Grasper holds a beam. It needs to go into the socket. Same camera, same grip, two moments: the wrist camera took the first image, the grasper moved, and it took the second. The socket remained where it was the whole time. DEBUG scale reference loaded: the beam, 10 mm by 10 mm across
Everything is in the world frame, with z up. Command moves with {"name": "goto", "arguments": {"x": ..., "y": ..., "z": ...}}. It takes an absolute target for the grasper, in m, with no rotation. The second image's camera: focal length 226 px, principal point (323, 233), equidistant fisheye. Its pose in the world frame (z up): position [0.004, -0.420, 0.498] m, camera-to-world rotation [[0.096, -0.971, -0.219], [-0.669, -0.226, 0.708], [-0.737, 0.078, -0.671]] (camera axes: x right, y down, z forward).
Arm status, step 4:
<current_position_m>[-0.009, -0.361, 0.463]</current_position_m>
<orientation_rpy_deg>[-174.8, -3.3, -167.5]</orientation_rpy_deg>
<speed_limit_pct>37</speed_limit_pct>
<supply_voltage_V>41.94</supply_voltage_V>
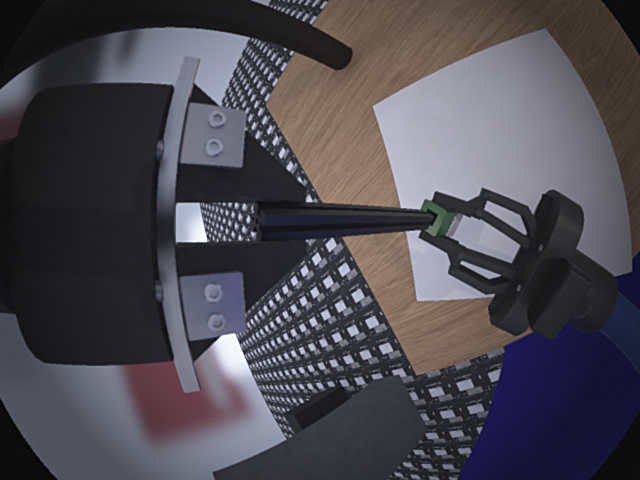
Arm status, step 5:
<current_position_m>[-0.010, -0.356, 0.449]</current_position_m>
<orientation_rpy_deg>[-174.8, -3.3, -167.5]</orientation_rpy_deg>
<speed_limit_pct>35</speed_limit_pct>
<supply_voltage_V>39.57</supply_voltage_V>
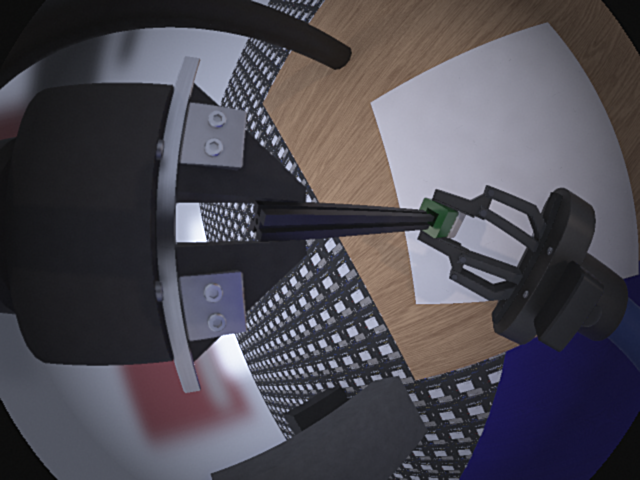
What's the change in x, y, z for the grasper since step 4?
[-0.001, 0.005, -0.014]
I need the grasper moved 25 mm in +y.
{"name": "goto", "arguments": {"x": -0.010, "y": -0.331, "z": 0.449}}
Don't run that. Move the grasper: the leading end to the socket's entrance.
{"name": "goto", "arguments": {"x": -0.008, "y": -0.357, "z": 0.443}}
